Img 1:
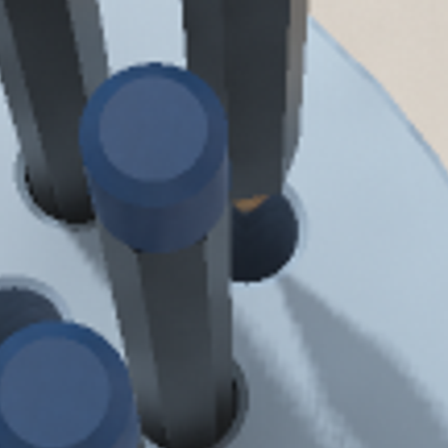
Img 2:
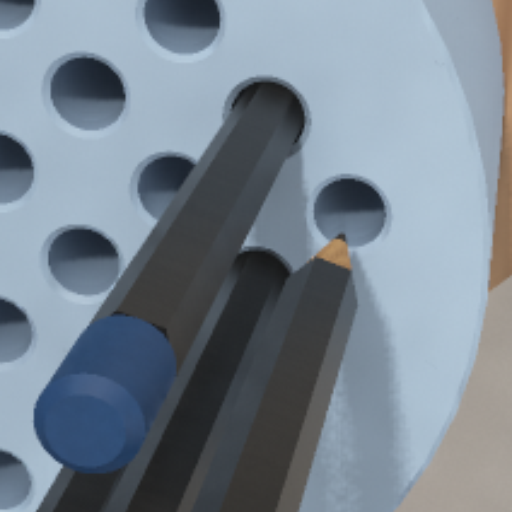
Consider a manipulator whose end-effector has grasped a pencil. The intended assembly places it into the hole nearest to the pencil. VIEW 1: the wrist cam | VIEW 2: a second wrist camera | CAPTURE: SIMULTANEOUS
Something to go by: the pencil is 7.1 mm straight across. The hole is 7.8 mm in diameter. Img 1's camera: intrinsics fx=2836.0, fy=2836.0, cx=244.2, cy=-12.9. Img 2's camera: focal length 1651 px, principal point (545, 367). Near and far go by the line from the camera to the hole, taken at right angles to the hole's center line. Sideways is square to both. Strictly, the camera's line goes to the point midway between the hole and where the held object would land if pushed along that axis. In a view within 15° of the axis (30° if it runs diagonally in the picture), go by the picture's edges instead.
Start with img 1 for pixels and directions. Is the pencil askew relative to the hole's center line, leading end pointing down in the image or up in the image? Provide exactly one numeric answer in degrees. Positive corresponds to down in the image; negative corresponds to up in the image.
0
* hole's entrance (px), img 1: (246, 229)
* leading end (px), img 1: (246, 208)
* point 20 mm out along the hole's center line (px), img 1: (246, 160)
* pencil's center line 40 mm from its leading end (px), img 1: (246, 48)
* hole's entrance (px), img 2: (348, 215)
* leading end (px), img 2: (342, 236)
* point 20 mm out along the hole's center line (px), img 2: (326, 281)
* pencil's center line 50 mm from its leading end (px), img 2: (266, 453)
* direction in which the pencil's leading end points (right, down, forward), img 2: [0.00, -0.40, 0.91]
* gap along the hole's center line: 7 mm
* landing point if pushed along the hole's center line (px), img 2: (348, 215)
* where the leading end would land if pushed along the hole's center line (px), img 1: (246, 229)
